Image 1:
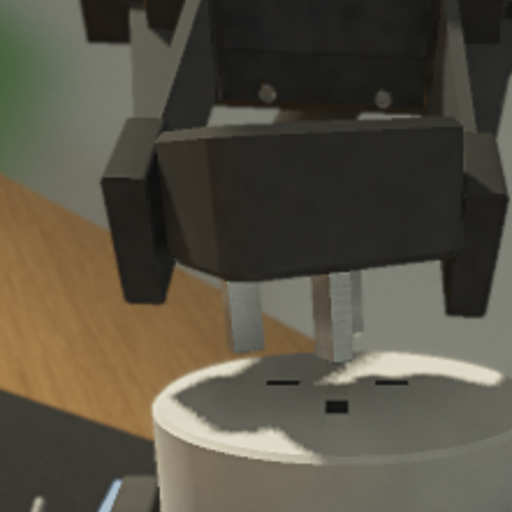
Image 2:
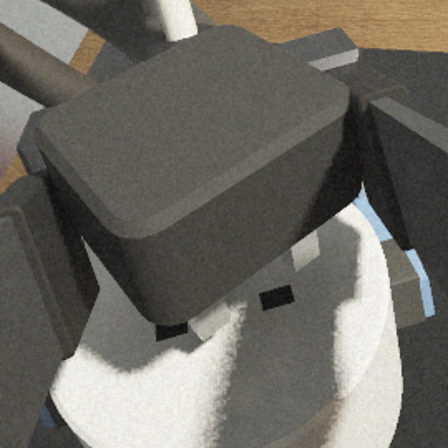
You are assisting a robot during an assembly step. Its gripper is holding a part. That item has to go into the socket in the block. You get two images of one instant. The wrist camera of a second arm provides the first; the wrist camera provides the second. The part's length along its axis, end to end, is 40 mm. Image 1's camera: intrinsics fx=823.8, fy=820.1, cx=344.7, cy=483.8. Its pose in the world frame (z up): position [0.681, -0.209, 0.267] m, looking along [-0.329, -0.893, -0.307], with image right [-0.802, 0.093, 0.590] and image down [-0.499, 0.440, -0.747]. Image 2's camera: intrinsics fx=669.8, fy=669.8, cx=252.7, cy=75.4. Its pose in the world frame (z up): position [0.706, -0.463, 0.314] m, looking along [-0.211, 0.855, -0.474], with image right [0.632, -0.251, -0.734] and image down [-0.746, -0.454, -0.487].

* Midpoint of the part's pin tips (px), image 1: (317, 351)
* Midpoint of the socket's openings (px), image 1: (337, 395)
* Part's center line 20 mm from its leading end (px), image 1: (310, 245)
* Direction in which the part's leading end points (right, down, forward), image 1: [0.05, 0.92, 0.38]
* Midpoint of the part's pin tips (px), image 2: (230, 263)
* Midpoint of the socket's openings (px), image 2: (217, 275)
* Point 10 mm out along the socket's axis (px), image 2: (206, 245)
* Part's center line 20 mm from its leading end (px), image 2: (210, 191)
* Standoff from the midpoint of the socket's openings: 8 mm
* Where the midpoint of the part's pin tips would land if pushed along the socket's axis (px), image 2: (238, 286)
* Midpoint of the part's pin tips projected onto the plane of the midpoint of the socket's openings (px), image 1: (317, 389)
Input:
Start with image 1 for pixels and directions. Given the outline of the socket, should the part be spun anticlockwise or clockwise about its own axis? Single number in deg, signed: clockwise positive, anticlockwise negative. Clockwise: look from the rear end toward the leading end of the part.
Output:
26.8
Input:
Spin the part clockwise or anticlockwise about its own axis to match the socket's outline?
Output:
Clockwise
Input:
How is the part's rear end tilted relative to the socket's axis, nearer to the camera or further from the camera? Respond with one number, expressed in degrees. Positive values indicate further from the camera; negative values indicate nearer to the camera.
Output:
-0.5
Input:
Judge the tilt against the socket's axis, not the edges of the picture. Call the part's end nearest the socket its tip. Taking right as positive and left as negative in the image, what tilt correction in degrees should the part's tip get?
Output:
-2.7°
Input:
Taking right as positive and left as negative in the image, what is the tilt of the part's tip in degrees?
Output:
2.7°
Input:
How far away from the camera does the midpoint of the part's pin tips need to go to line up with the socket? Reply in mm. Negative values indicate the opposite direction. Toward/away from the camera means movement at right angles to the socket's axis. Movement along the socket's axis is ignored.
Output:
-4
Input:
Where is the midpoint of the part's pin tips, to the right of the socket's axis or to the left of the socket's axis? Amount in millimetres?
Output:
4 mm left
